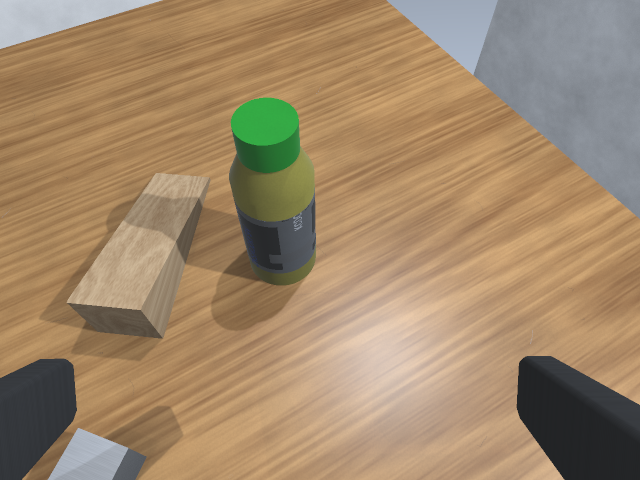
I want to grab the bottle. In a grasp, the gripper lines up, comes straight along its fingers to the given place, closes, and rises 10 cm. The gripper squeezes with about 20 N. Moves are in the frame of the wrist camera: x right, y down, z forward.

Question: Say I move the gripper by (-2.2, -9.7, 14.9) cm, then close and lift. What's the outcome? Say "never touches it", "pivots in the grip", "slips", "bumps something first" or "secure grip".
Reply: secure grip

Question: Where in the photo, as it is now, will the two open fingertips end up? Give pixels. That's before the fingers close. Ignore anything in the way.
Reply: (178, 121) and (360, 120)

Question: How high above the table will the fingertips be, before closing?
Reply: 6.7 cm

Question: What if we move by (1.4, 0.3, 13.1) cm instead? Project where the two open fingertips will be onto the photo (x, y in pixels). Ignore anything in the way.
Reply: (239, 312) and (435, 311)

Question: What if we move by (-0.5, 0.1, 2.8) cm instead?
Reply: (108, 361) and (456, 359)

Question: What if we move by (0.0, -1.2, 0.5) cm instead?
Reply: (86, 331) and (508, 329)

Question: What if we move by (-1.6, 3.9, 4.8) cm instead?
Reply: (102, 463) and (405, 461)

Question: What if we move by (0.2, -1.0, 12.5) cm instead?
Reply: (213, 285) and (414, 284)
